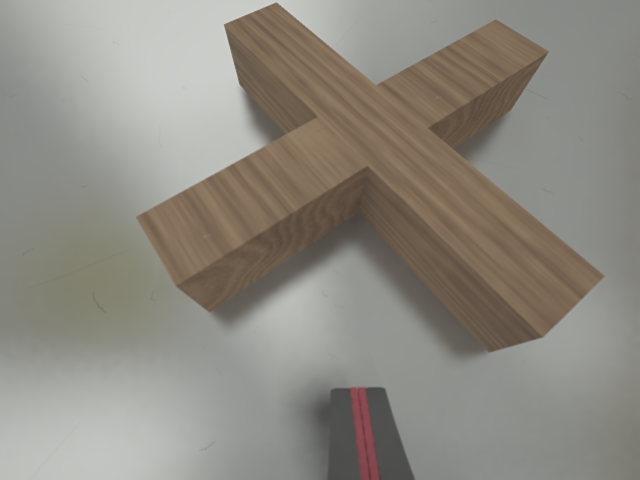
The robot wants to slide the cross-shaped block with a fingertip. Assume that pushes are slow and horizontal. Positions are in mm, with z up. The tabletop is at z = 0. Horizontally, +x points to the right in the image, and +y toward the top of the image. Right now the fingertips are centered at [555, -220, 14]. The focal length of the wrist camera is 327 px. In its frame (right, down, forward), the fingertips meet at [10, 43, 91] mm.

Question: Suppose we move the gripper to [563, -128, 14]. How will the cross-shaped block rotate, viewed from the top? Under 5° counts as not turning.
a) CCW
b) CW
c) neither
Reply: c
